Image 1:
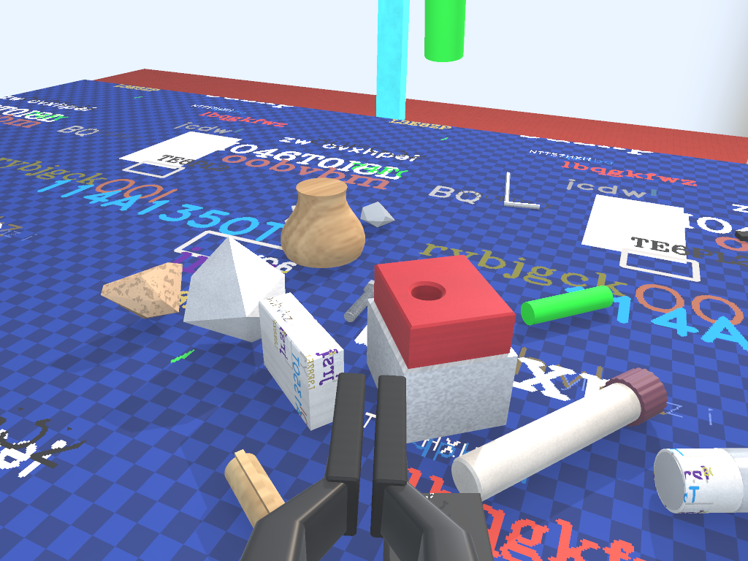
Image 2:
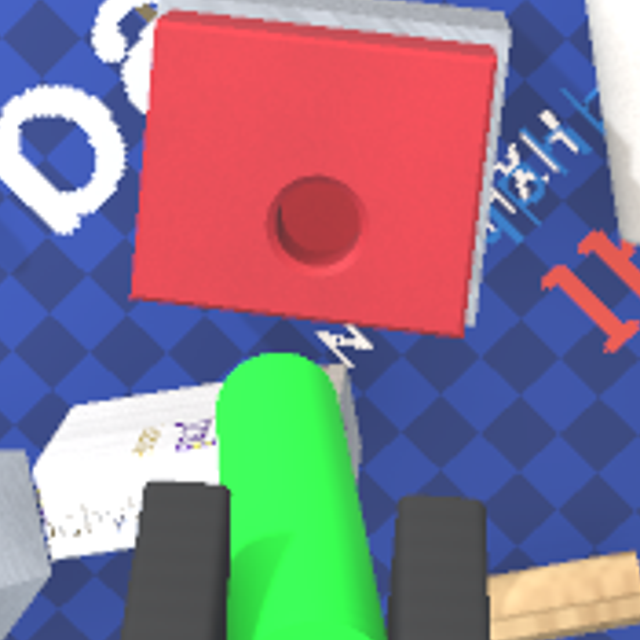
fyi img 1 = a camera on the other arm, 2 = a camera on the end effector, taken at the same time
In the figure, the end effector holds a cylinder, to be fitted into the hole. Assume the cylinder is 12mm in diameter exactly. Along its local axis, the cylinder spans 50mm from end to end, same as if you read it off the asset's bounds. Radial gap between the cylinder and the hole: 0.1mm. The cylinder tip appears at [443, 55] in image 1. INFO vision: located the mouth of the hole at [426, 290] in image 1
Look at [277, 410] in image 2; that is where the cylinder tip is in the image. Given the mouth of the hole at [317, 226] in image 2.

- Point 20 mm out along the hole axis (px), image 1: [430, 244]
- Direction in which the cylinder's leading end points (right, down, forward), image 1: [0.05, 0.77, 0.64]
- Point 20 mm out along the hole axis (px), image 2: [307, 256]
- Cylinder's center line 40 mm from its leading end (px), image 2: [304, 625]
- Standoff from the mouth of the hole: 86.0 mm
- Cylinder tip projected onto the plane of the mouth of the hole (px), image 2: [328, 231]
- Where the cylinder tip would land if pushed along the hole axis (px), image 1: [427, 292]
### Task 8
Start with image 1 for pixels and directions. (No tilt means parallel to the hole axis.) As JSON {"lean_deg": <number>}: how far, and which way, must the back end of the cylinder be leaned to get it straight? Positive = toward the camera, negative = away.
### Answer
{"lean_deg": -10.1}
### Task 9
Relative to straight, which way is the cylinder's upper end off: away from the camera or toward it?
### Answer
Its upper end is off toward the camera.
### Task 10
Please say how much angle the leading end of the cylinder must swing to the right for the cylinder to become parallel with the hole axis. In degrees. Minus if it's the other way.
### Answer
-2.7
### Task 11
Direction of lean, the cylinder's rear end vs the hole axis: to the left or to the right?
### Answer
Left
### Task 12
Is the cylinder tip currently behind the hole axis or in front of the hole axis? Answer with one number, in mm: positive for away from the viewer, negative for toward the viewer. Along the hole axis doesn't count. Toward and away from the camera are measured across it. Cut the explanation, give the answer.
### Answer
-1.6
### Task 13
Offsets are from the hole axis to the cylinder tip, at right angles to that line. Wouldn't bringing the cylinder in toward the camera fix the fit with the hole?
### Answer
No
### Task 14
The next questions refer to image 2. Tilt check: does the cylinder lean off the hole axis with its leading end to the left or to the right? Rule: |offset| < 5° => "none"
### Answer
Left
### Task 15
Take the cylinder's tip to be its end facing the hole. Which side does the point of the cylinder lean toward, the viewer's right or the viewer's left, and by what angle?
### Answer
The viewer's left, 7.7°
